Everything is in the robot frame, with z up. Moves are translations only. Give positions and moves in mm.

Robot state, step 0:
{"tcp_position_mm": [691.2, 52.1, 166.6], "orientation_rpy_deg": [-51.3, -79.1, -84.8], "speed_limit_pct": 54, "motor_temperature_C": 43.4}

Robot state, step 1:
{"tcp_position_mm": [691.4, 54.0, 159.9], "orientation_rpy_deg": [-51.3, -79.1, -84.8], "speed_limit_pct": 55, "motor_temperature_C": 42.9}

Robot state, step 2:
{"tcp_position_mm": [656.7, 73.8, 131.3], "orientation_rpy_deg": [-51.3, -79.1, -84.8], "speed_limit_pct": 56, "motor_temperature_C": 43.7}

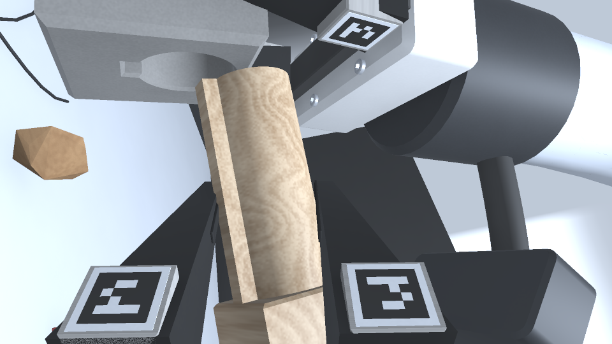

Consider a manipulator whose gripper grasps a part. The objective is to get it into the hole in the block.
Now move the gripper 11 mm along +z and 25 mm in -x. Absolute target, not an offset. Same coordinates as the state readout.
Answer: [631.7, 73.8, 142.3]
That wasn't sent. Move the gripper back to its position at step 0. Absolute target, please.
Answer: [691.2, 52.1, 166.6]
